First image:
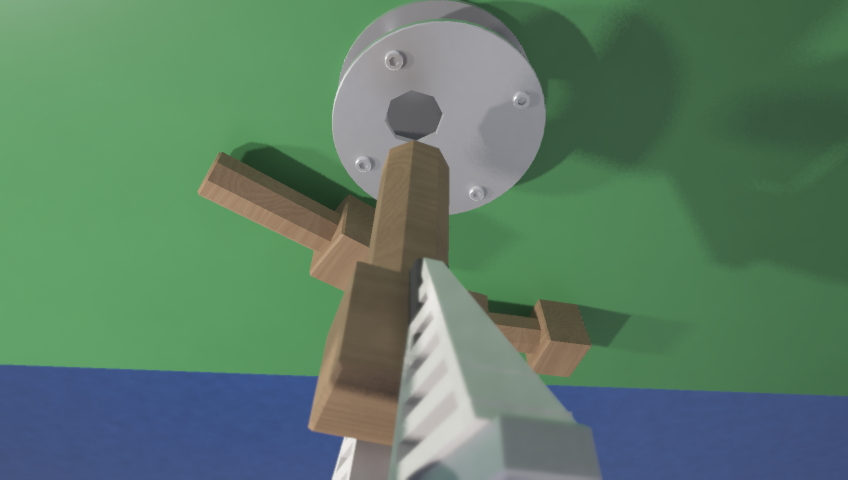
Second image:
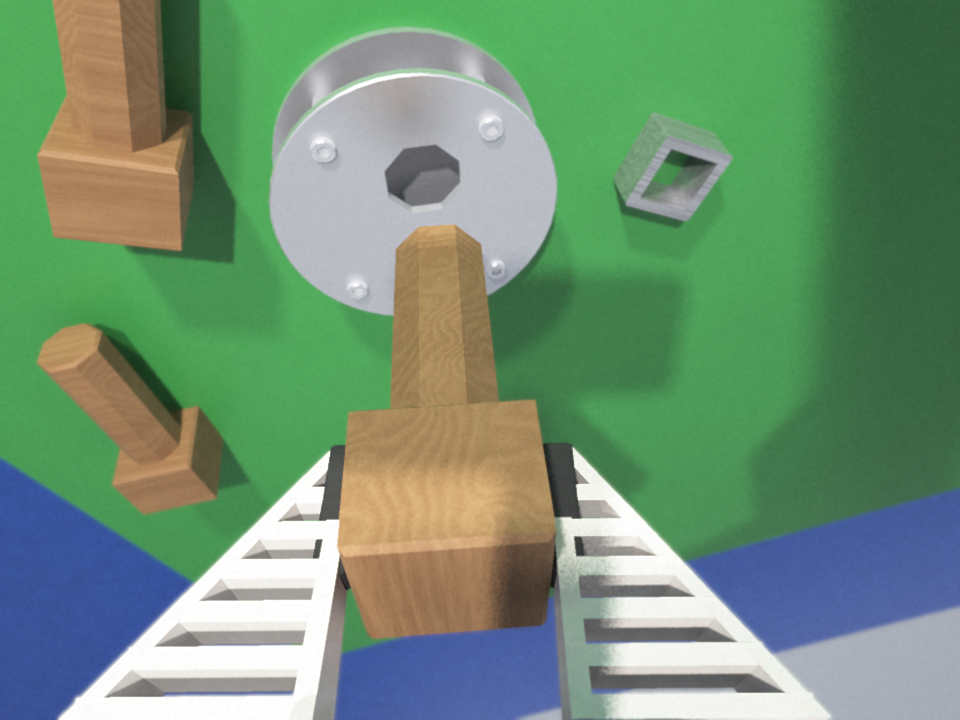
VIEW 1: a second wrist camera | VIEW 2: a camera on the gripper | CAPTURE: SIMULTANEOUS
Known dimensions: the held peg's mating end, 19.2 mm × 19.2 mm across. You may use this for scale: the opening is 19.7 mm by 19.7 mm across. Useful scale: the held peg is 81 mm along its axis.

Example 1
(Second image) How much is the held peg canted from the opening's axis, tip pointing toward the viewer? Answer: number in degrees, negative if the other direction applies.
-3
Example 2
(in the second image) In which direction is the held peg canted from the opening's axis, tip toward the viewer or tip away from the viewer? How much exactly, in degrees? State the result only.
3° away
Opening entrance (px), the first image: (414, 118)
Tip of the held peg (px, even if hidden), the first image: (416, 166)
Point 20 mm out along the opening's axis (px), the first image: (415, 146)
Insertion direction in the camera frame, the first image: [-0.03, -0.65, 0.76]
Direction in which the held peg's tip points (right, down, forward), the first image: [0.04, -0.71, 0.70]
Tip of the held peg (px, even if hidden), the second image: (439, 257)
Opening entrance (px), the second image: (424, 180)
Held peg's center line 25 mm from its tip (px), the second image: (442, 332)
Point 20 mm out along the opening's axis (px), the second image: (433, 226)
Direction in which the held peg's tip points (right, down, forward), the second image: [-0.07, -0.72, 0.69]
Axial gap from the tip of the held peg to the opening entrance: 31.9 mm
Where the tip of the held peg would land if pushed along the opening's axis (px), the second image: (423, 179)
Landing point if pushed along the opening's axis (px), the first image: (413, 118)
